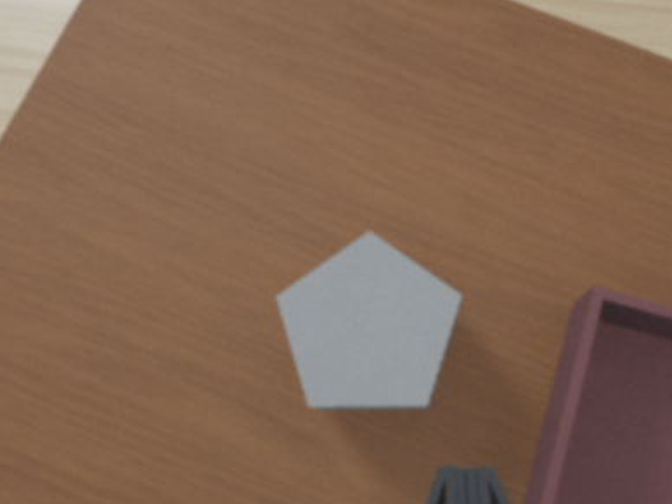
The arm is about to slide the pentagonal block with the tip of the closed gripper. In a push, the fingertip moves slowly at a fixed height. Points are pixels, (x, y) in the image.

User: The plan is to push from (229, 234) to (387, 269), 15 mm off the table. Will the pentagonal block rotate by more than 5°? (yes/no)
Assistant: yes
